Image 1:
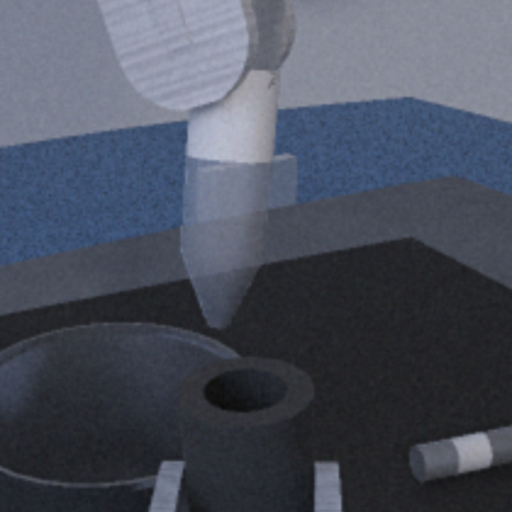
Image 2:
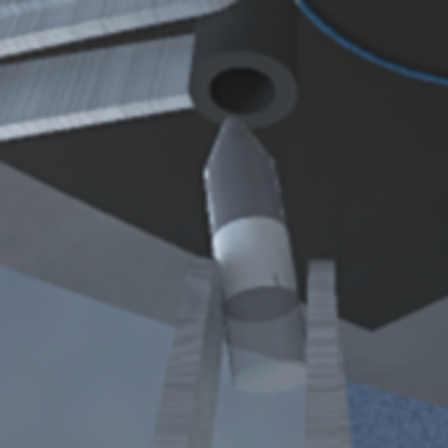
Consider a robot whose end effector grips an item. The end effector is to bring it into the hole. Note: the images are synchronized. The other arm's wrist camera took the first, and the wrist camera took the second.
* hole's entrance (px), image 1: (245, 389)
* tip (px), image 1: (218, 325)
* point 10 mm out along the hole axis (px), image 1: (242, 331)
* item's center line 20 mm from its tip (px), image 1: (227, 189)
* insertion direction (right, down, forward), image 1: [0.01, 0.91, 0.41]
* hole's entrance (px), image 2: (242, 91)
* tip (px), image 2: (232, 122)
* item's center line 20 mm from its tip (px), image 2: (246, 214)
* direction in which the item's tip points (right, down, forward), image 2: [-0.17, -0.74, 0.65]
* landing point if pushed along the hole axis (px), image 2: (236, 78)
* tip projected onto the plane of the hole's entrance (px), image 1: (222, 389)
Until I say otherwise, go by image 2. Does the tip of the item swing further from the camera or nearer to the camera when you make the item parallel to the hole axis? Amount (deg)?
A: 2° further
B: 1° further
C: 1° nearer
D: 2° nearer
A
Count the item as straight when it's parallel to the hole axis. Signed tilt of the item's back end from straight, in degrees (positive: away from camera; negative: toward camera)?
+2°
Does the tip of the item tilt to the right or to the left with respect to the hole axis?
left
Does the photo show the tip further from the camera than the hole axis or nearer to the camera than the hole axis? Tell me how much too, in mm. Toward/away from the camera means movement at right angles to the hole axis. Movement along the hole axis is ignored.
3.3 mm nearer
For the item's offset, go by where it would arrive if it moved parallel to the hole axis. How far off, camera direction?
3.3 mm too close to the camera.
